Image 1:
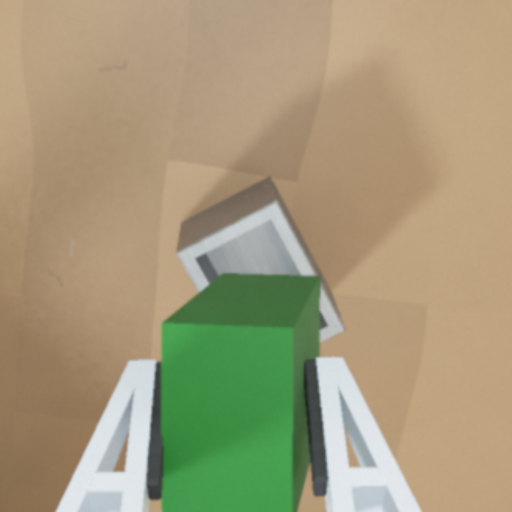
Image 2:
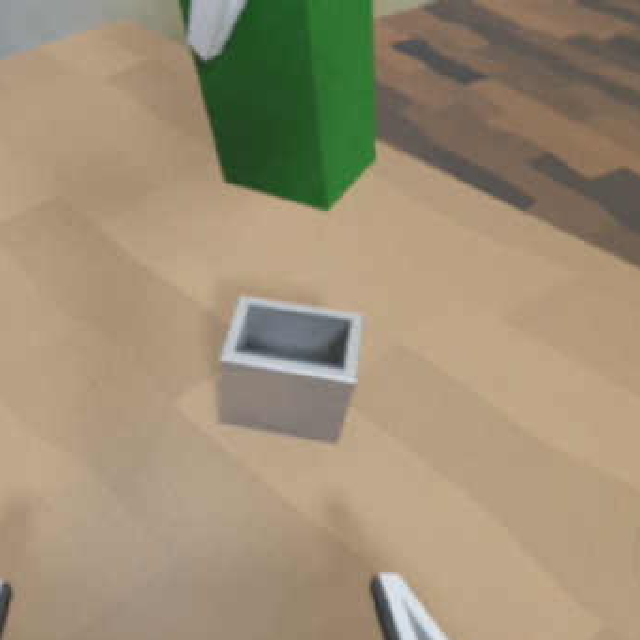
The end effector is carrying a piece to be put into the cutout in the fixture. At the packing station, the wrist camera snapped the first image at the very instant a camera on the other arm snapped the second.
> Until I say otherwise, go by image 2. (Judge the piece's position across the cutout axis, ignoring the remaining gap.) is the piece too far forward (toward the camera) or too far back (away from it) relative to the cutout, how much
too far back, 2.1 mm
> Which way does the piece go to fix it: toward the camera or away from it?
Toward the camera, 2.1 mm.
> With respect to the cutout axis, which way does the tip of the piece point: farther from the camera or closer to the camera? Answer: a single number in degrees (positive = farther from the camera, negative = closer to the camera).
5.1
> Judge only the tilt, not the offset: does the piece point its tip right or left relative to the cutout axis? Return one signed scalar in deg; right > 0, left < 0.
13.5
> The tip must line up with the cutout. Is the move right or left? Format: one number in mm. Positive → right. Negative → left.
4.6
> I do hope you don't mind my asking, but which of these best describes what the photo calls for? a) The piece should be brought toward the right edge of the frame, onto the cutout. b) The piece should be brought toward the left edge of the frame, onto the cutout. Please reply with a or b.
a
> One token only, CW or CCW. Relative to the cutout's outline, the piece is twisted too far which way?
CW
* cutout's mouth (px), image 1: (262, 292)
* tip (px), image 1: (270, 349)
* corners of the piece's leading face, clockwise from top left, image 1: (223, 272), (320, 275), (319, 426), (222, 421)
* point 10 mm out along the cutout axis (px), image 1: (264, 308)
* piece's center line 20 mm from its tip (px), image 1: (252, 381)
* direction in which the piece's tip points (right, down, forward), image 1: [0.15, -0.05, 0.99]
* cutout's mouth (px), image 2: (294, 335)
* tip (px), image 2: (297, 171)
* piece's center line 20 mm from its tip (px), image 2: (283, 72)
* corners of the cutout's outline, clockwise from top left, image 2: (248, 303), (352, 319), (345, 370), (234, 352)
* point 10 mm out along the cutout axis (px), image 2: (299, 306)
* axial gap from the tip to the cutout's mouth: 44.1 mm
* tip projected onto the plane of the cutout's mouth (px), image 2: (278, 328)
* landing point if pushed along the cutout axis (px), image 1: (259, 271)
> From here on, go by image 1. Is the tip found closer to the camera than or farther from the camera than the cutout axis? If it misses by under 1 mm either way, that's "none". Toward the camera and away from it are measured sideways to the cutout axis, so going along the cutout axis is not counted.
closer
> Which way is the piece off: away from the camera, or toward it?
toward
